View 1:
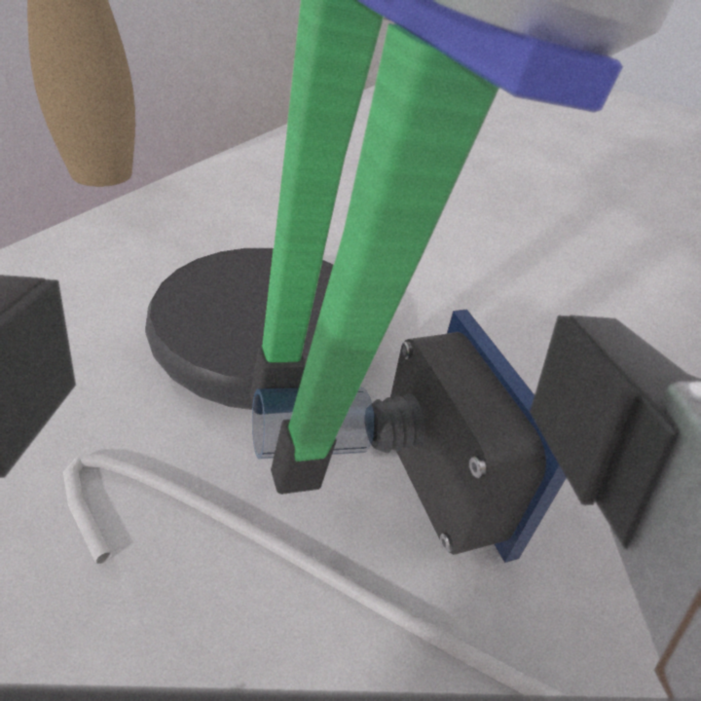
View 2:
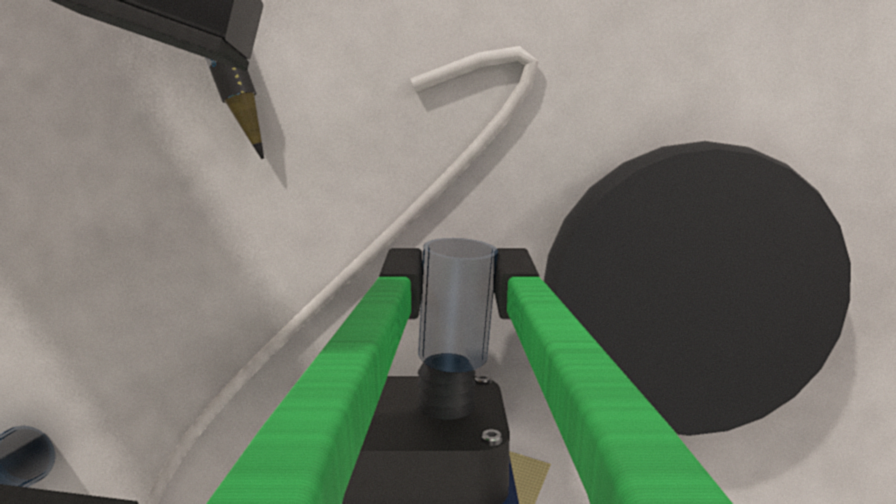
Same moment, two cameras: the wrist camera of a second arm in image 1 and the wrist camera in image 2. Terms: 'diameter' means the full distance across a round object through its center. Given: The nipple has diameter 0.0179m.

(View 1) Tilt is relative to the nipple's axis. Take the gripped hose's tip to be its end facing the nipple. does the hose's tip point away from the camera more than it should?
yes
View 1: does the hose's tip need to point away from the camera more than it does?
no
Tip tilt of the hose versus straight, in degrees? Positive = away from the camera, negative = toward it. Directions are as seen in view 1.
+3°
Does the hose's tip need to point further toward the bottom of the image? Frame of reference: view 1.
No
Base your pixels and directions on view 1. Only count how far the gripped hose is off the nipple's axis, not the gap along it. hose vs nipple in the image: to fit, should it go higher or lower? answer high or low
low
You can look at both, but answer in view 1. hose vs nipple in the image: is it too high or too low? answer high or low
high
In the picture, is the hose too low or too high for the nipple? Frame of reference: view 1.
It's too high in the picture.
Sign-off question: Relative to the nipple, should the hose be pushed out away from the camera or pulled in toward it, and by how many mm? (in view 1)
Out away from the camera, 1 mm
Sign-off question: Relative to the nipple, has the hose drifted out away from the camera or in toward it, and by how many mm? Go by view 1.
In toward the camera, 1 mm
